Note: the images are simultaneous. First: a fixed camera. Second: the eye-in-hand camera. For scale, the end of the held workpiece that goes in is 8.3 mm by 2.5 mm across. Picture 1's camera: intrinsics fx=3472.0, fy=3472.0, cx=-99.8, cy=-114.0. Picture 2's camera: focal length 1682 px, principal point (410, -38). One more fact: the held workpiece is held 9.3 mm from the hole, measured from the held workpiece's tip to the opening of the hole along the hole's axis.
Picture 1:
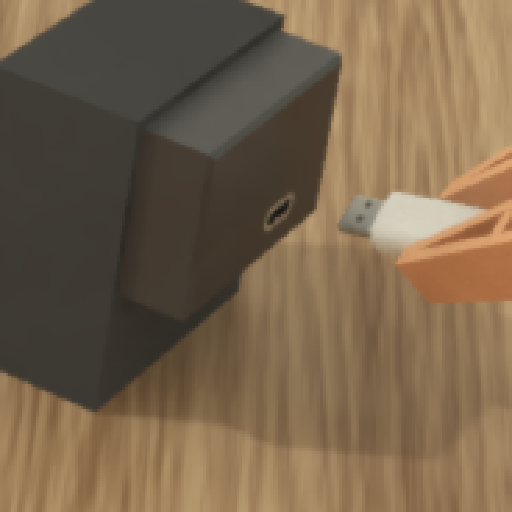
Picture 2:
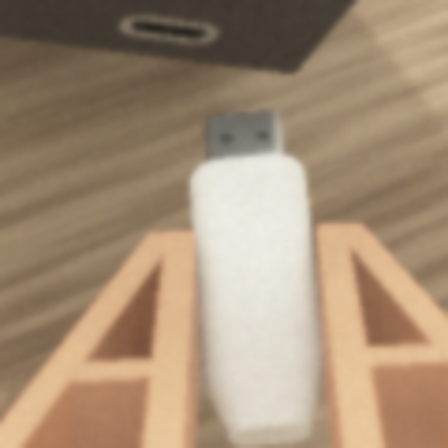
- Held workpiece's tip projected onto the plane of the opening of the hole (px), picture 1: (300, 194)
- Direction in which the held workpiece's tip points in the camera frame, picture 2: [-0.14, -0.77, 0.62]
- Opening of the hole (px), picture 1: (278, 212)
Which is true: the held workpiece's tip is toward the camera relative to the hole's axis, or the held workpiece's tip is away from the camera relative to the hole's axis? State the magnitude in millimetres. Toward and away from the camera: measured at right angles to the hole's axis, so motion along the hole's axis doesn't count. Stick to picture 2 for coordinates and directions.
3 mm away
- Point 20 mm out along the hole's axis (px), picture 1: (382, 253)
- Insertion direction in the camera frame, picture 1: [-0.83, -0.31, 0.46]
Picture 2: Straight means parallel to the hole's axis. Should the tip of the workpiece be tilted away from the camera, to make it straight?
No
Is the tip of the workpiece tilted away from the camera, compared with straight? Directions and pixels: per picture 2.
Yes
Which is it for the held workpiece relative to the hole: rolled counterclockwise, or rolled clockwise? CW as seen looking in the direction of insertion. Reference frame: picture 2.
Counterclockwise
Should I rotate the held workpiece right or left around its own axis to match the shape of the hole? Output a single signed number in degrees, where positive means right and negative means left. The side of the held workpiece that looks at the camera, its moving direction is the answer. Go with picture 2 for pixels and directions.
19
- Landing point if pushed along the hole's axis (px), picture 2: (241, 39)
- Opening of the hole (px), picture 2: (169, 29)
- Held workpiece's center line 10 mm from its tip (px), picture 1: (400, 224)
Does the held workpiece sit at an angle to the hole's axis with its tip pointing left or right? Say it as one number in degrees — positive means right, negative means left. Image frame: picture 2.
-4
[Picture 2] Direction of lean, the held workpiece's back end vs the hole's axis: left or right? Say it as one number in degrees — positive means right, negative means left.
4
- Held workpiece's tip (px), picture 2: (242, 117)
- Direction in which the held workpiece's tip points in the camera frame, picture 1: [-0.84, -0.13, 0.52]
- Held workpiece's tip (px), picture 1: (347, 213)
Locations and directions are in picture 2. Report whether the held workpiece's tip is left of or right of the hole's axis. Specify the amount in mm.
8 mm right
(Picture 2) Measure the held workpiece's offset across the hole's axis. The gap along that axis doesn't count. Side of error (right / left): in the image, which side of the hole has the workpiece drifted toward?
Right
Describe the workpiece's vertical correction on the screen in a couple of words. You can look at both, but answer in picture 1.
Move it down
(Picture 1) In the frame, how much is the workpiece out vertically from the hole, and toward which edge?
4 mm, toward the top edge
